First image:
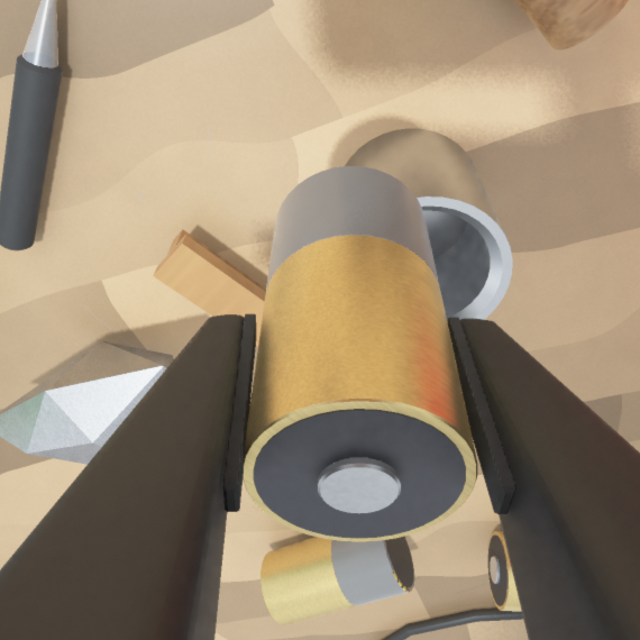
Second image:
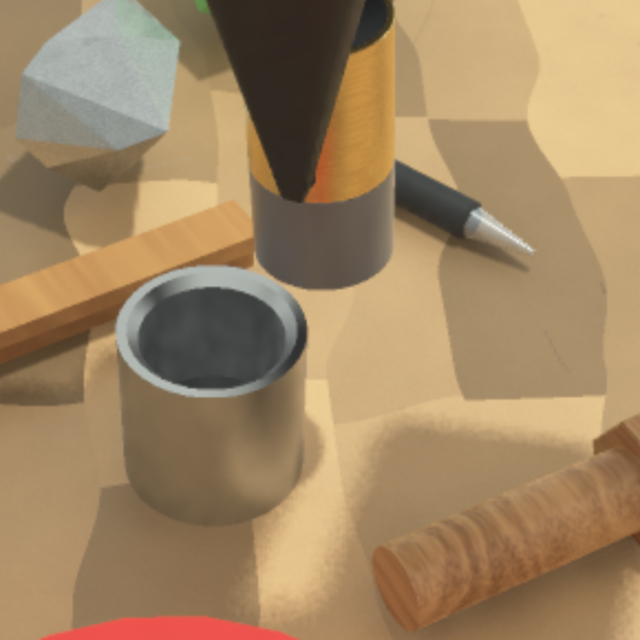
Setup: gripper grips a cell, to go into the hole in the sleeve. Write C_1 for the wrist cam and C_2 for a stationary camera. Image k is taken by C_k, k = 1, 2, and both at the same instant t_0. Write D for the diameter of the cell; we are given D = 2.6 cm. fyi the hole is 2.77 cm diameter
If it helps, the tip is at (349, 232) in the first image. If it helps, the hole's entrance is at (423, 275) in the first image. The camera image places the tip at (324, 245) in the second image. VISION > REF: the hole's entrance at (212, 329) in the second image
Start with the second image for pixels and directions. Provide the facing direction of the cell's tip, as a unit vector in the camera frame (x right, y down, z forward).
[0.01, 0.68, 0.73]
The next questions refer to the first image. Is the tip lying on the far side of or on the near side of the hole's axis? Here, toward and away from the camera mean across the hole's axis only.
near side
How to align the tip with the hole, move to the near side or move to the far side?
far side
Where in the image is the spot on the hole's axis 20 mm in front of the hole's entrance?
(435, 338)
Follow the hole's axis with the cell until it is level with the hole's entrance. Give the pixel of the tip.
(348, 200)
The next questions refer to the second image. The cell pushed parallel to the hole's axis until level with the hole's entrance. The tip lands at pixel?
(321, 294)
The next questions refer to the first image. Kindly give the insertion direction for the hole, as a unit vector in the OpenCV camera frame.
[0.03, -0.57, 0.82]
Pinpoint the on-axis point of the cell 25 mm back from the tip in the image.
(353, 329)
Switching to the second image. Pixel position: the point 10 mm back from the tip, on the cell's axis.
(322, 203)
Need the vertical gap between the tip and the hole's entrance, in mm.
12.3
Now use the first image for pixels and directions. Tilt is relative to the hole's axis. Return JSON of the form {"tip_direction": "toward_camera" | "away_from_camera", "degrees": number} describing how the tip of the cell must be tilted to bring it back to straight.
{"tip_direction": "away_from_camera", "degrees": 3.4}
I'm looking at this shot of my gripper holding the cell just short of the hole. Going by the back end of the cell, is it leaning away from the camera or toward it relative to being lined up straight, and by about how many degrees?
Away from the camera, 3.4°
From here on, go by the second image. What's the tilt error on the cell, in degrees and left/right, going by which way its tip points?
3.3° right
